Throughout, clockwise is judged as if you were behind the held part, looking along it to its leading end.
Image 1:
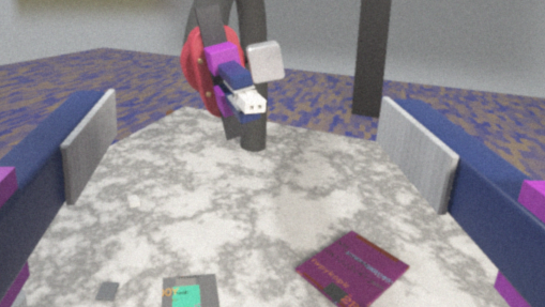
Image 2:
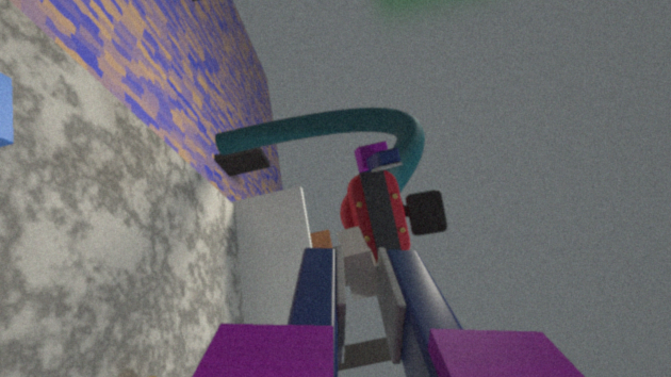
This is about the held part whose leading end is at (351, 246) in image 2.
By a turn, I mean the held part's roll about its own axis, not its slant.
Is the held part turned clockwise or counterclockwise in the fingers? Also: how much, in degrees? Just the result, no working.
15 degrees counterclockwise
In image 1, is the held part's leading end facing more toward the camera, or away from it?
Toward
